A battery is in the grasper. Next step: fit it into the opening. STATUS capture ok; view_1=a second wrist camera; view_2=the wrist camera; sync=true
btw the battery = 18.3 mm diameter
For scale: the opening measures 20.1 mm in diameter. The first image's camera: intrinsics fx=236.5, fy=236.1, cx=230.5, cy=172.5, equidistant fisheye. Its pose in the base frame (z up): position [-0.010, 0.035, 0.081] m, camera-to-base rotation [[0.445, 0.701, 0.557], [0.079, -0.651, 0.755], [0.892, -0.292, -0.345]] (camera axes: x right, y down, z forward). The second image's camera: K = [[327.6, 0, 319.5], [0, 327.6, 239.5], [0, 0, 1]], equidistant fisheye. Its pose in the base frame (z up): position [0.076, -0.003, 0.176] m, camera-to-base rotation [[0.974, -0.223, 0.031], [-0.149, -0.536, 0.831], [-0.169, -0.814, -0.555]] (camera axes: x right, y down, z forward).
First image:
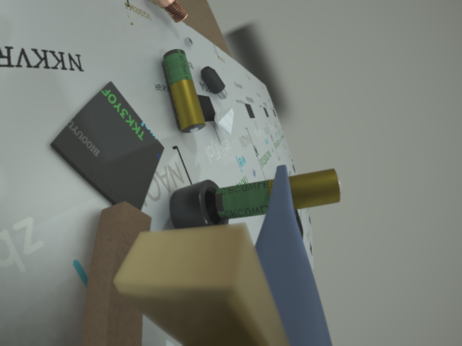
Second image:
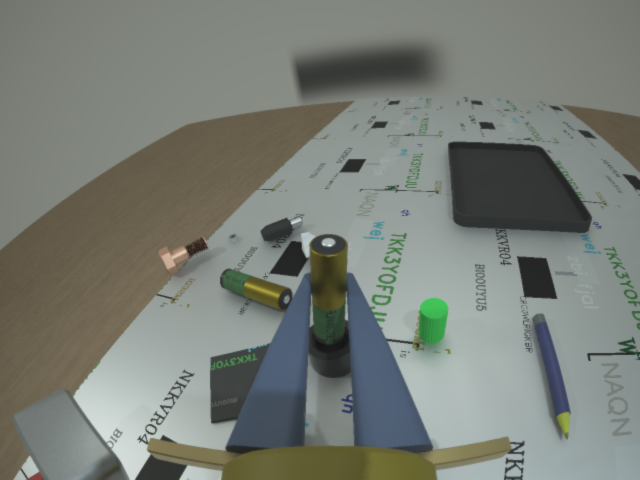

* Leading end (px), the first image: (220, 204)
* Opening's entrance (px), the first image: (215, 206)
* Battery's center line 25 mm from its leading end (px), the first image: (264, 197)
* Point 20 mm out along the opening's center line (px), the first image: (247, 198)
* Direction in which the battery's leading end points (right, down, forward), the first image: [-0.95, 0.17, 0.28]
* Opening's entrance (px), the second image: (330, 337)
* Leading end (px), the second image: (329, 332)
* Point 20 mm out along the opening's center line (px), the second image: (325, 315)
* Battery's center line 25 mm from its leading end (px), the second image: (329, 303)
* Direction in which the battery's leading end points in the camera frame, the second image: [0.02, 0.83, 0.56]
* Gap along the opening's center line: 3.4 mm
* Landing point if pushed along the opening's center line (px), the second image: (330, 336)
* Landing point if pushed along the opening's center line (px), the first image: (215, 205)
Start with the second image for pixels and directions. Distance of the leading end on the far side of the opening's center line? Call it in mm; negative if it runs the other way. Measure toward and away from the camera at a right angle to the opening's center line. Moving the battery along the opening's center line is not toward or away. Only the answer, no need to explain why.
0.9
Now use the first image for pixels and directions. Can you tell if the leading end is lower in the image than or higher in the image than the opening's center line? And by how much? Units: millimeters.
Higher, 0.8 mm
